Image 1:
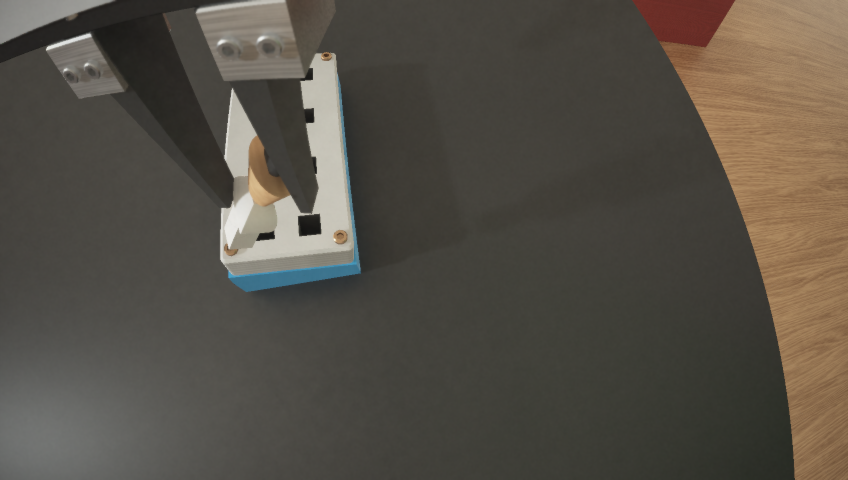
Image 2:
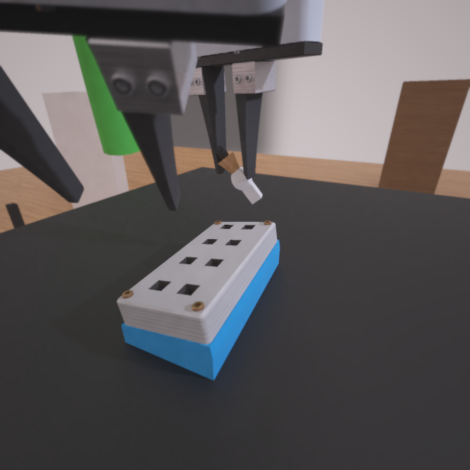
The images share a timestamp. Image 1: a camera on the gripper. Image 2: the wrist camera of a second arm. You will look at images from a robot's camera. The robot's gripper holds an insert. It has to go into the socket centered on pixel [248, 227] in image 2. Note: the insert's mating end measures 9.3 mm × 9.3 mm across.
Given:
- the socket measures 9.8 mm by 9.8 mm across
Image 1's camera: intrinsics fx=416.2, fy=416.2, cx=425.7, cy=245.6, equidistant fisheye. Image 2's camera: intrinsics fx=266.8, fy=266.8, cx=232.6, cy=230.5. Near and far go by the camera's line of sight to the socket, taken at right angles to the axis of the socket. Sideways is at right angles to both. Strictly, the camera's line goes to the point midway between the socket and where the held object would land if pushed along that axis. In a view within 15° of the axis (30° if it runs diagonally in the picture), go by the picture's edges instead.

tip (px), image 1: (237, 238)
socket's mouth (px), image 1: (263, 229)
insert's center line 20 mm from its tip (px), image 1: (251, 207)
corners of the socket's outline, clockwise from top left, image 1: (252, 220), (274, 218), (274, 239), (252, 241)
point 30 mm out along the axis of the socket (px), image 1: (248, 195)
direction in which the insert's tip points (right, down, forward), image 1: [-0.57, 0.51, 0.64]
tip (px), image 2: (257, 199)
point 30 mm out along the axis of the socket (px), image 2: (243, 191)
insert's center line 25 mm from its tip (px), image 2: (239, 175)
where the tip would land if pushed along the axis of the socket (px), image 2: (260, 221)
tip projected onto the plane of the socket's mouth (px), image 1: (249, 257)
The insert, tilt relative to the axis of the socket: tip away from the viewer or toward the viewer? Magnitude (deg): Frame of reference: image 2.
toward, 3.8 deg
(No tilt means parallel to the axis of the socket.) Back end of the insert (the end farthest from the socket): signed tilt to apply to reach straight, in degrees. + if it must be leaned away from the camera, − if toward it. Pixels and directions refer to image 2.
-3.8°
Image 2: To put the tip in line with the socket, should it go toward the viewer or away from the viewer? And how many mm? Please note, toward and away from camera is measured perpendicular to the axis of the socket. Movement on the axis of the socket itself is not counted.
toward, 8.6 mm
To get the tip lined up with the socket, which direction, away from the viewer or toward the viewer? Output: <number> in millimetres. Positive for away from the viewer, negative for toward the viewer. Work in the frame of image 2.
-8.6
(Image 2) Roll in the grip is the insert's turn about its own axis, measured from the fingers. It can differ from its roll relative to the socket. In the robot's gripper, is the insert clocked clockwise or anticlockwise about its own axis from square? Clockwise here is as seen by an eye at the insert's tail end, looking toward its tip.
anticlockwise
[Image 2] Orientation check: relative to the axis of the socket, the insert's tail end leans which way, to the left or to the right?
left
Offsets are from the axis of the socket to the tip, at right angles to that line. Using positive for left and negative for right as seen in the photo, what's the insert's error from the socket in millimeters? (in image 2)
-10.6 mm
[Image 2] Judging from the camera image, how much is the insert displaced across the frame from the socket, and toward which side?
10.6 mm toward the right
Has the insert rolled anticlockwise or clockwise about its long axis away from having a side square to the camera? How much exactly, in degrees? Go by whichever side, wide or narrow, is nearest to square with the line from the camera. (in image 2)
Can't tell exactly from this view: somewhere between 26.0 deg clockwise and 15.0 deg anticlockwise. I'd look again from closer, or from another side.
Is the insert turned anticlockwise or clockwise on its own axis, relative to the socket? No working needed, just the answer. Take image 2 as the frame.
anticlockwise
